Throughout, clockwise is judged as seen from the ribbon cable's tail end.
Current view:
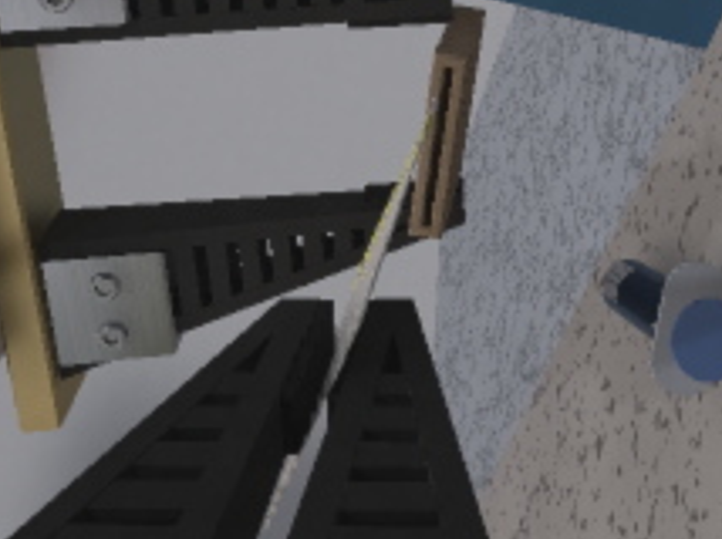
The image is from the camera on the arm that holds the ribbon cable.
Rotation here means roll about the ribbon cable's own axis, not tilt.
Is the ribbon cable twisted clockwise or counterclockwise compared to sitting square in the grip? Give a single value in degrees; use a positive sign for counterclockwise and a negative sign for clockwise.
-24
